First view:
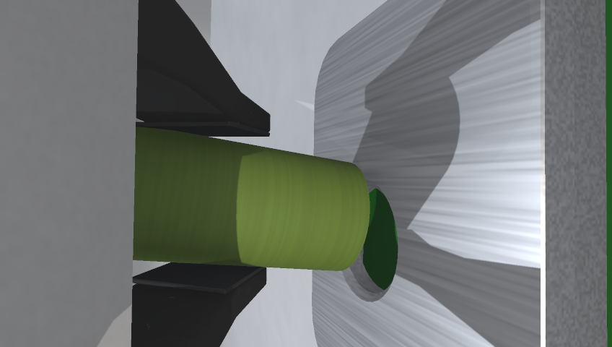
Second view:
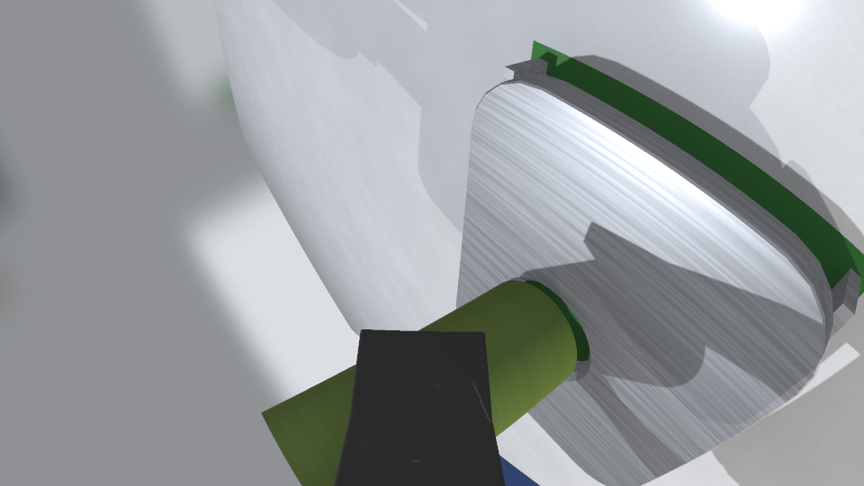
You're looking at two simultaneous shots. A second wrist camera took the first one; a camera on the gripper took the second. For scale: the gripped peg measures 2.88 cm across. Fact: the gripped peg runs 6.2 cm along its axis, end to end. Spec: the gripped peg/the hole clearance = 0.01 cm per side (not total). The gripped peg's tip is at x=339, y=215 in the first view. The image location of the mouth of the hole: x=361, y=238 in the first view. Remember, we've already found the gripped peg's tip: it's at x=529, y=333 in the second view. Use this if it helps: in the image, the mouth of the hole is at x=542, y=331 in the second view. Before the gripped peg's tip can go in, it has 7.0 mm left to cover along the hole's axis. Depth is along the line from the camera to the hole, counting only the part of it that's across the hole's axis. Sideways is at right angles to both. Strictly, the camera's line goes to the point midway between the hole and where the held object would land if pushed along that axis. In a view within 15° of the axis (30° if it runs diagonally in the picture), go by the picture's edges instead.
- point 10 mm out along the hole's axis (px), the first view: x=329, y=240
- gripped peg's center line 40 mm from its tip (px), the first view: x=185, y=197
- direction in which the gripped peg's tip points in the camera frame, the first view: [0.91, 0.15, 0.38]
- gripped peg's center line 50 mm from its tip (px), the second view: x=352, y=448
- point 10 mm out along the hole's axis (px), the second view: x=515, y=352
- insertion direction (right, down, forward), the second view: [0.81, -0.43, 0.40]
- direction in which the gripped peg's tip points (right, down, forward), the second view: [0.79, -0.35, 0.50]
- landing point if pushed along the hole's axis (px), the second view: x=549, y=319
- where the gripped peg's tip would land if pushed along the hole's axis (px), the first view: x=362, y=214
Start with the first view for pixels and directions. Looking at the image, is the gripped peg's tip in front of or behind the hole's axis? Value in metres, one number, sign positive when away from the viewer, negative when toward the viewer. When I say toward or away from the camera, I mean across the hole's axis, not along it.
-0.0012
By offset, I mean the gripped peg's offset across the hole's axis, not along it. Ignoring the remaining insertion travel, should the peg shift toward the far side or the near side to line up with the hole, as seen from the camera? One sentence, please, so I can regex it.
It should shift toward the far side.
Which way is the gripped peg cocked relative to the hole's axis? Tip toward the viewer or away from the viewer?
away
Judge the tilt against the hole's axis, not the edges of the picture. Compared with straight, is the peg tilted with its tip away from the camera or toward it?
It's tilted with its tip away from the camera.
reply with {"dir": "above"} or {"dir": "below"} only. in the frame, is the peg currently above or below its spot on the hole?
{"dir": "above"}
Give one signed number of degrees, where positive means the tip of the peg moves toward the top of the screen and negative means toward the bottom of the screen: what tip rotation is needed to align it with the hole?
7
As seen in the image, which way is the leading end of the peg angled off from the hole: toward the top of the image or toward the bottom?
bottom
